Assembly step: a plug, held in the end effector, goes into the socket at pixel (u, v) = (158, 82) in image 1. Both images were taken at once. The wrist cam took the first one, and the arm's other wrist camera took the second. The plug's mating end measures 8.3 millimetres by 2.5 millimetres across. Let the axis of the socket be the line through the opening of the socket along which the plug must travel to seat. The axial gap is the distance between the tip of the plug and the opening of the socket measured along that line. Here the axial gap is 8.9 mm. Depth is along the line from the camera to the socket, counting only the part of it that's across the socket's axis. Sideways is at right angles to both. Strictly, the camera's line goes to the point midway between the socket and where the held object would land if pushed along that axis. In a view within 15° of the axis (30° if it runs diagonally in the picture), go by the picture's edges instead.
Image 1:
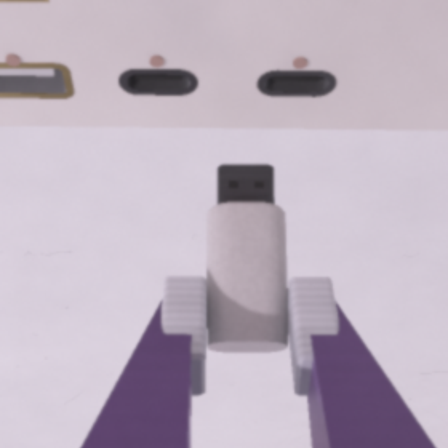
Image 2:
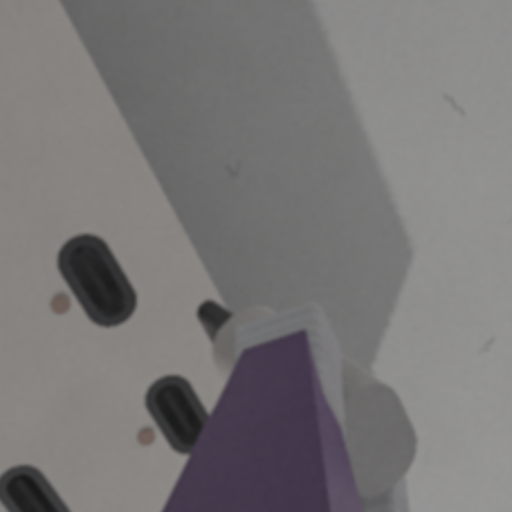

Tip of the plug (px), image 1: [245, 166]
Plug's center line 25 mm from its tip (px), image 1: [247, 335]
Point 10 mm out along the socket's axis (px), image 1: [155, 139]
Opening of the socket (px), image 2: [180, 415]
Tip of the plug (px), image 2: [219, 332]
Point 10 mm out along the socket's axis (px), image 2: [208, 463]
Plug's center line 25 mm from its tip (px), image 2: [361, 433]
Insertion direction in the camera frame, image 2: [-0.35, -0.49, 0.80]
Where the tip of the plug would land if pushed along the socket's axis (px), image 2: [191, 294]
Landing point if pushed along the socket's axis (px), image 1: [244, 118]
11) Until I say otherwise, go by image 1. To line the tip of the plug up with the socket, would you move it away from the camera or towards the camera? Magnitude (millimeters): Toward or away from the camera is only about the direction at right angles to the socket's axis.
Towards, 7.6 mm
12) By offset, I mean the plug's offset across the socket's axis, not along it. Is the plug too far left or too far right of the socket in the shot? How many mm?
Right, 12.6 mm
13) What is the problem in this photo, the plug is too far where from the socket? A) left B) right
B
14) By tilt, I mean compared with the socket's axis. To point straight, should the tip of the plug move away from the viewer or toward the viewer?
away
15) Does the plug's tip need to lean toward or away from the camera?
It needs to lean away from the camera.
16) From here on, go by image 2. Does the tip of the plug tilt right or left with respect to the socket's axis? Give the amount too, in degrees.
Left, 11°
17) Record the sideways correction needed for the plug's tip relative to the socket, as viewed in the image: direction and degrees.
Right, 11°
